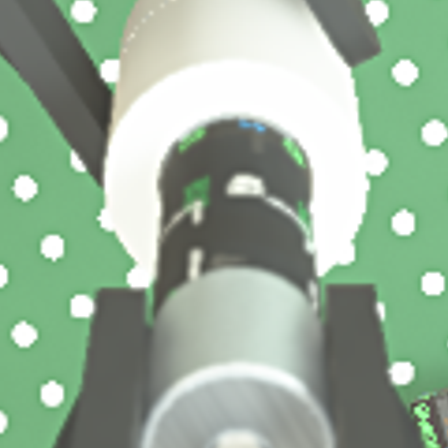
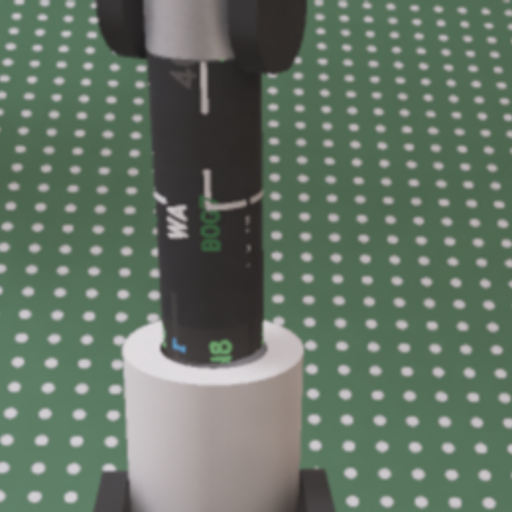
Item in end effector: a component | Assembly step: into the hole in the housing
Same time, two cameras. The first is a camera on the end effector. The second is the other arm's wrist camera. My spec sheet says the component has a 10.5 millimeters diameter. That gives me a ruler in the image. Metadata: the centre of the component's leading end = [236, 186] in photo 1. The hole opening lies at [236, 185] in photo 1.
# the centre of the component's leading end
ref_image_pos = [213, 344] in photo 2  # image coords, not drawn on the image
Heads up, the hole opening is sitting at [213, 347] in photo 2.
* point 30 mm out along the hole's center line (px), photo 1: [240, 374]
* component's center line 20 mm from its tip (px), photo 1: [237, 290]
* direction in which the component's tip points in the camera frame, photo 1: [-0.09, -0.36, 0.93]
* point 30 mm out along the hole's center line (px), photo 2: [210, 44]
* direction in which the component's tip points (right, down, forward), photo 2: [-0.02, 0.85, 0.52]
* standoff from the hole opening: 0.4 mm
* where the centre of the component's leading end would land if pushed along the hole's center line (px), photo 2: [213, 347]
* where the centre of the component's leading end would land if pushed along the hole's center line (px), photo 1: [236, 184]
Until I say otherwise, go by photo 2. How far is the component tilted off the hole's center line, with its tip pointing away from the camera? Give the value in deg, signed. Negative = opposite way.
3
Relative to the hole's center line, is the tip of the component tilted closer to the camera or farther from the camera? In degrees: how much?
3° farther
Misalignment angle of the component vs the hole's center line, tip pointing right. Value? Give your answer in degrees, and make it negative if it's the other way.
1
